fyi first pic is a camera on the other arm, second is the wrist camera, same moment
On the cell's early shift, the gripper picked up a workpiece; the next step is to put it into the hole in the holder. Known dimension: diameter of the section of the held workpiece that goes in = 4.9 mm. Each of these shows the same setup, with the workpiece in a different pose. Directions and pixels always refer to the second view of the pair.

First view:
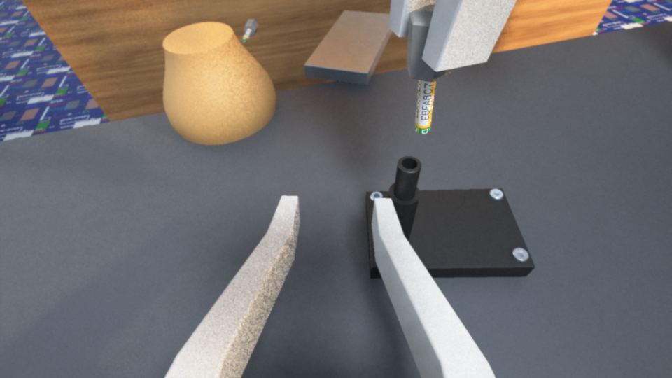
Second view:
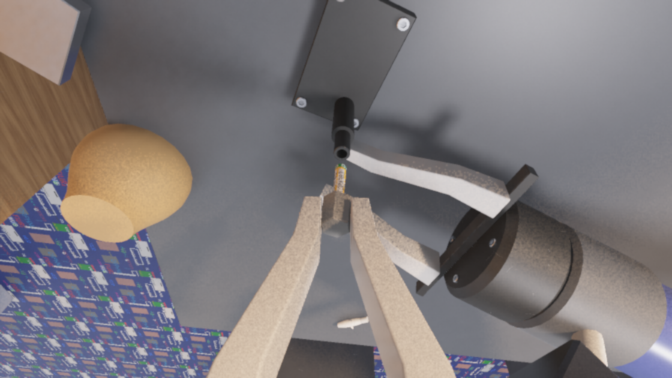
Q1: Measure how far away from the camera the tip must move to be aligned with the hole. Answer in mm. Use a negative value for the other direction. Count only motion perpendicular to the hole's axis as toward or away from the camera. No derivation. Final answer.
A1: 2.7
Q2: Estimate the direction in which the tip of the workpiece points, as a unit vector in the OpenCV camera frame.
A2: [0.07, -0.70, 0.71]

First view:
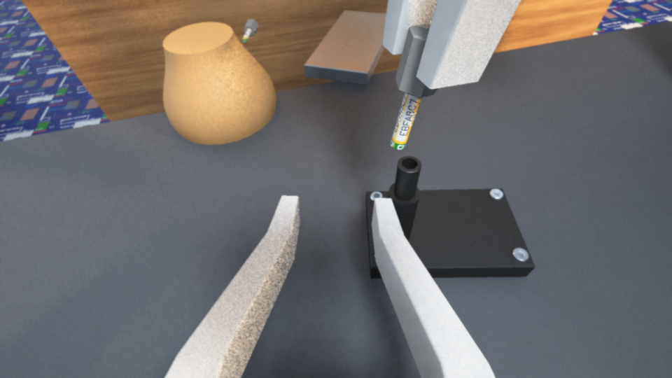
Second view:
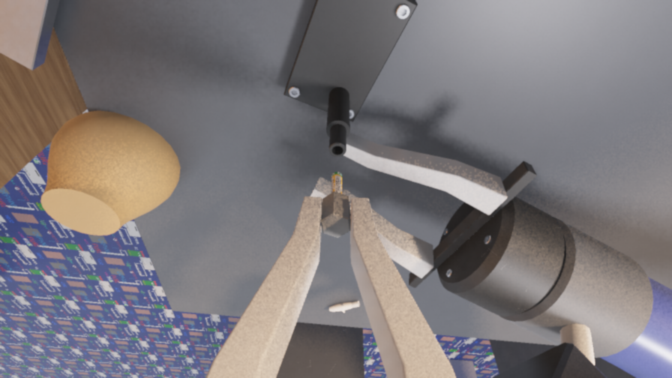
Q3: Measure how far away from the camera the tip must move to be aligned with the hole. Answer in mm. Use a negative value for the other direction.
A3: -6.4
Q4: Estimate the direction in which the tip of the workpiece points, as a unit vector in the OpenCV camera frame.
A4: [0.02, -0.57, 0.82]

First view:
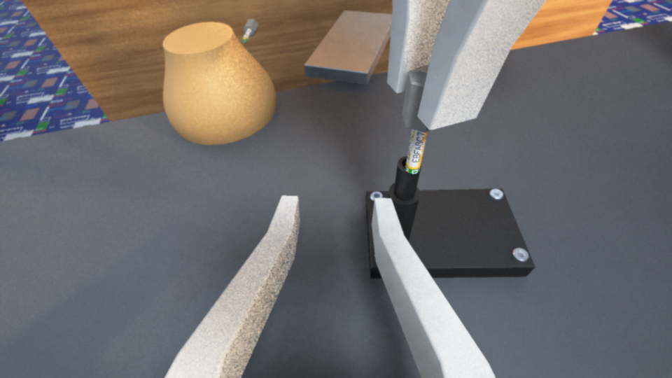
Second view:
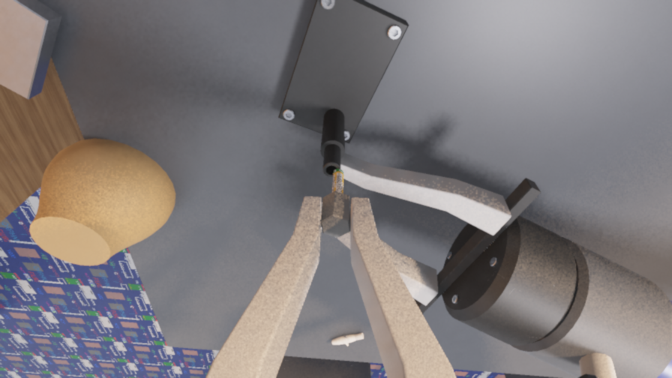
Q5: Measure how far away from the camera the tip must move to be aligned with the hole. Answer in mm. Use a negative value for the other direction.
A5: -0.8
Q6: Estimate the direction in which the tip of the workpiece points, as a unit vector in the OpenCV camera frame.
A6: [0.04, -0.62, 0.78]
